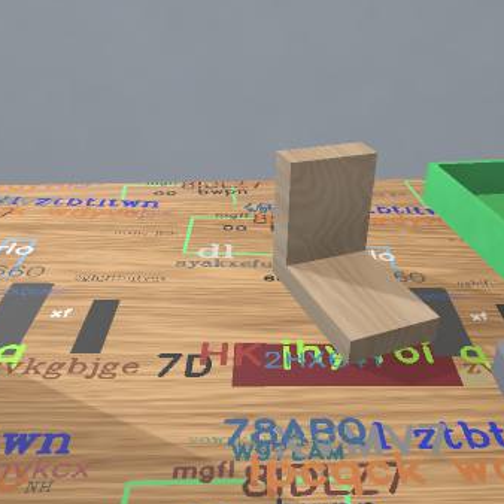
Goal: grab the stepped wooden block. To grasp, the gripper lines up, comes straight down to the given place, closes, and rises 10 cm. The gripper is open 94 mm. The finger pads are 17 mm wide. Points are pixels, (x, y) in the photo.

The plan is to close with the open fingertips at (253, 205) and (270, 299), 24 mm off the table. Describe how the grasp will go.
A finger catches its edge, and pushes it aside.
